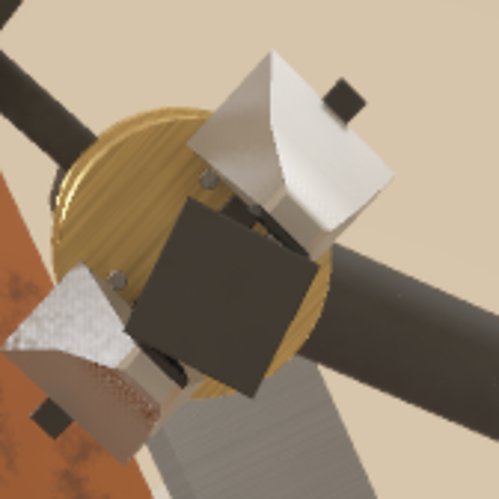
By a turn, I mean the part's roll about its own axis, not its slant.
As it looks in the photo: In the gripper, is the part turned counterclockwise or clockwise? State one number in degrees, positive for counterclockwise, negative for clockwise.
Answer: 17
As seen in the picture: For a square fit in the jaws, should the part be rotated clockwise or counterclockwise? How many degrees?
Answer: Clockwise, 17 degrees
